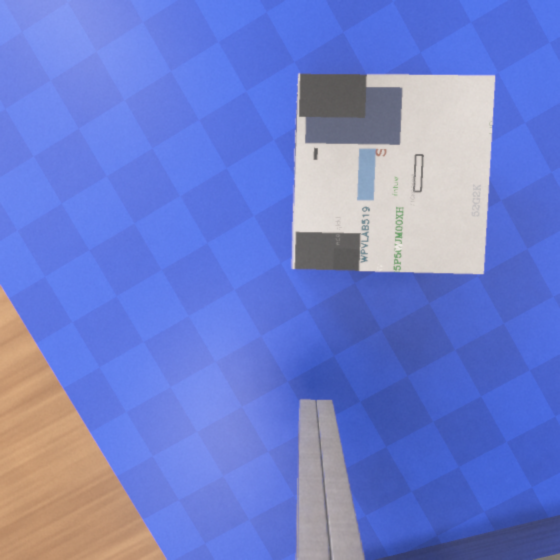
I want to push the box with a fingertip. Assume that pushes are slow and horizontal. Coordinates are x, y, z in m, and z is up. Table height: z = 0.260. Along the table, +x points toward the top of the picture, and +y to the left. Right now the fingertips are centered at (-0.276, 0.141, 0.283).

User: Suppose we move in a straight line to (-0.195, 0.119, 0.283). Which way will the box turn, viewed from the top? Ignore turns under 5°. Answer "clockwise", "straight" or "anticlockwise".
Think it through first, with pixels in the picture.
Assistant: The push goes from (314, 420) to (380, 191).
In the picture, it goes mostly up.
The center of mass is at (376, 188). Projected to the push's height, it's at (381, 183).
The push's line passes through the center of mass.
Pushing up, through the center of mass, slides it with almost no turn.
Answer: straight
